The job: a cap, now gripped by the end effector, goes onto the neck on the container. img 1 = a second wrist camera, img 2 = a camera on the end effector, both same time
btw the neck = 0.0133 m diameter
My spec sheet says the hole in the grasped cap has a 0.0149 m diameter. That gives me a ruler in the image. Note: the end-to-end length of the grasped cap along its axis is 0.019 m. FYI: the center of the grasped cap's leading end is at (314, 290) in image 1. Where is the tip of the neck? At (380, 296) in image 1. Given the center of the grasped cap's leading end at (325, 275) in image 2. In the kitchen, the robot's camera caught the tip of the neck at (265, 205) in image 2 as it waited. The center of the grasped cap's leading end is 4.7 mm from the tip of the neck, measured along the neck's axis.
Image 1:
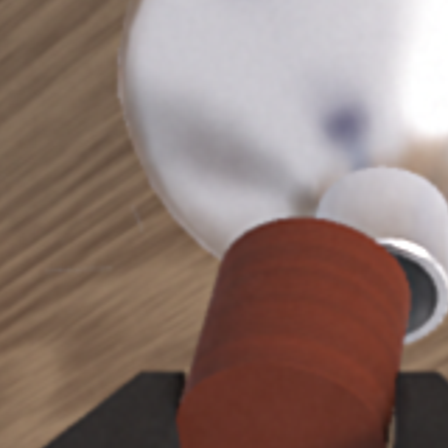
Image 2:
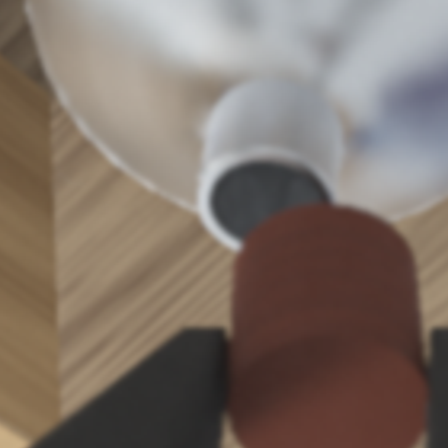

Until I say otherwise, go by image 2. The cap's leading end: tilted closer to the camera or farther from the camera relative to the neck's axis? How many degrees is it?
Farther, 2.7°

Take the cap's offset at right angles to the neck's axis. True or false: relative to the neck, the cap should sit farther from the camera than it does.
False

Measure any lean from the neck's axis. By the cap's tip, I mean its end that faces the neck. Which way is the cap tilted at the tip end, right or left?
Left

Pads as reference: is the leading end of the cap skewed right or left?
Left

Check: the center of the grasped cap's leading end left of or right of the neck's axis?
Right

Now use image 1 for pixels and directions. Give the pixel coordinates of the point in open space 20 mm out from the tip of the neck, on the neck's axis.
(373, 447)

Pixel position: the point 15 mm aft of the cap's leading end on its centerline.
(288, 408)

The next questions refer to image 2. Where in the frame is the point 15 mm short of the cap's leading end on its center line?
(328, 382)

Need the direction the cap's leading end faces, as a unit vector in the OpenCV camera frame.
[-0.09, -0.65, 0.76]

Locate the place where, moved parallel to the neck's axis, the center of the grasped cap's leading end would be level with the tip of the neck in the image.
(328, 243)

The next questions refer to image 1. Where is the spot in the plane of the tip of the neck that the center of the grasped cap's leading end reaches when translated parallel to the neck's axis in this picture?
(317, 257)

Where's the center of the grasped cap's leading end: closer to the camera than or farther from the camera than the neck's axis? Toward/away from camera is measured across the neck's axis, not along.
Closer

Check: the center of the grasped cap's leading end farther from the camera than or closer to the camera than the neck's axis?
Closer

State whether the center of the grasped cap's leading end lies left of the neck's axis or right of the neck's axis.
Left

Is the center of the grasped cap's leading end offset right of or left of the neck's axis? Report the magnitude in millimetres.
Left, 6.1 mm
